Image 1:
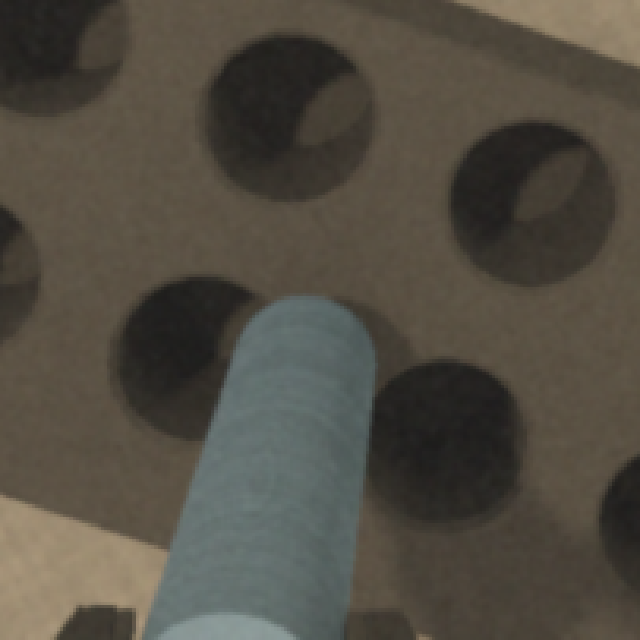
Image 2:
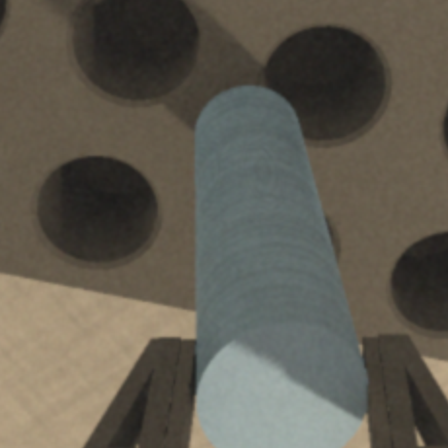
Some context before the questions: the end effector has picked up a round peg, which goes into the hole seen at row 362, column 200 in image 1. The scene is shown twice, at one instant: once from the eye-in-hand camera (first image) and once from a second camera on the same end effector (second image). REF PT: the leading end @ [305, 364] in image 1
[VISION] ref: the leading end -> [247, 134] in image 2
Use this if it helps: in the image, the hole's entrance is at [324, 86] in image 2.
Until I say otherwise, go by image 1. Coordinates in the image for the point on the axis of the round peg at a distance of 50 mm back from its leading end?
[255, 591]

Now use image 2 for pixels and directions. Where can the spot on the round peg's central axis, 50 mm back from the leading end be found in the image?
[270, 300]

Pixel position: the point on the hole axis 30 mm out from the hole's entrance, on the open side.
[341, 161]

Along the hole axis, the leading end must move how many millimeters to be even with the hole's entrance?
9.3 mm

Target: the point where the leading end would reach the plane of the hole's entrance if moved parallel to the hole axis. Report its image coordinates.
[247, 112]

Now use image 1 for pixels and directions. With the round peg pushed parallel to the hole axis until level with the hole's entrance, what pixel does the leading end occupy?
[308, 335]

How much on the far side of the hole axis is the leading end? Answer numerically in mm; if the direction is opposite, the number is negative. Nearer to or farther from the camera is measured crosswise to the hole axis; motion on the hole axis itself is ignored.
-6.6

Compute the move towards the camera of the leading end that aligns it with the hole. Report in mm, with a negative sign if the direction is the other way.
-6.6

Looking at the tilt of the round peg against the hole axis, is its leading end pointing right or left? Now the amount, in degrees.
Right, 3 deg

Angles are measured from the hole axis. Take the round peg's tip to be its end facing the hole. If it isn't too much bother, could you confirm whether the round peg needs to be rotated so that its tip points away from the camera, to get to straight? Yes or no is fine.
Yes

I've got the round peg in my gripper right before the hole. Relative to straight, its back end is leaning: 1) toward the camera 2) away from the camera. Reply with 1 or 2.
2

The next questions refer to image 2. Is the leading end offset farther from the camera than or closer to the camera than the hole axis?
Farther

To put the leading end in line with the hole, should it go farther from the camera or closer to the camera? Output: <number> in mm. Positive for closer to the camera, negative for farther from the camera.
3.7
